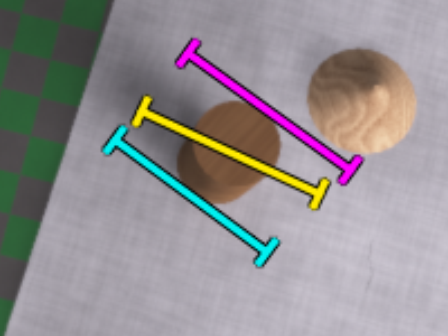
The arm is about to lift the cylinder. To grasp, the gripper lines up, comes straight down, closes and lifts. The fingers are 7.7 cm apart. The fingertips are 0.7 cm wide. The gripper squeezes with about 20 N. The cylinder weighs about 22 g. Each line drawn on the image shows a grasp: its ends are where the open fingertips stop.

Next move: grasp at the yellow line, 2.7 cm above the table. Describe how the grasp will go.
It's held firmly, and lifts cleanly.
